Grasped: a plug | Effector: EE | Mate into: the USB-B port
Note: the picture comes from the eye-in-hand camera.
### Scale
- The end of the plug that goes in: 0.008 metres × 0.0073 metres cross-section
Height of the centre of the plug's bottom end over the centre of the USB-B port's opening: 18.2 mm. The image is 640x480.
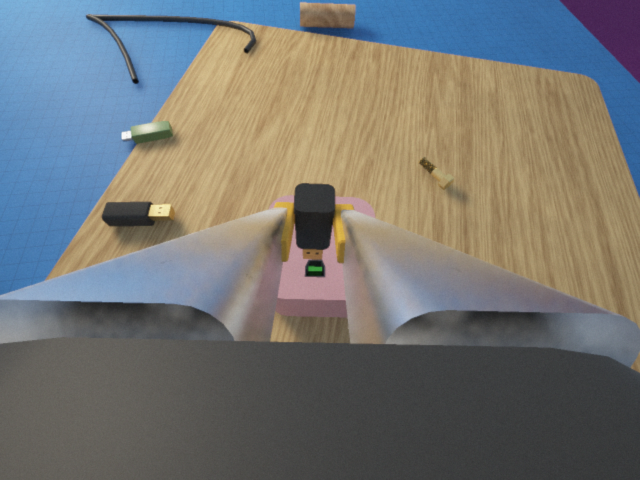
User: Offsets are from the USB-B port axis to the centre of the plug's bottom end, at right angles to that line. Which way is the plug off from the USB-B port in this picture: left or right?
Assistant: left
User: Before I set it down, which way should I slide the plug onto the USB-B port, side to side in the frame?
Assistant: Right
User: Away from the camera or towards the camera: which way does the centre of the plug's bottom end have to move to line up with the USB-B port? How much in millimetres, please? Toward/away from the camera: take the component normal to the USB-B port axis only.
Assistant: 0.0 mm
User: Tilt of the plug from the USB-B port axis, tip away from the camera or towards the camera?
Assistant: Towards
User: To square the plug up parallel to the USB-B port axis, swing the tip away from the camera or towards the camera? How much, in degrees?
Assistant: Away, 2°
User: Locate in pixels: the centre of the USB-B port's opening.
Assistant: x=315, y=268
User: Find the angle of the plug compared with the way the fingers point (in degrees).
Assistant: 56°
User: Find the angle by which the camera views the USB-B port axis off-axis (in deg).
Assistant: 22°
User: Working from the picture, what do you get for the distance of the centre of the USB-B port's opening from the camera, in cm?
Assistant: 14.5 cm
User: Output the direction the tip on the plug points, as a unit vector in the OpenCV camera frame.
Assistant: [-0.04, 0.51, 0.86]
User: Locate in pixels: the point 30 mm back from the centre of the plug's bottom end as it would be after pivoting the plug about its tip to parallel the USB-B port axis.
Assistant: x=313, y=213
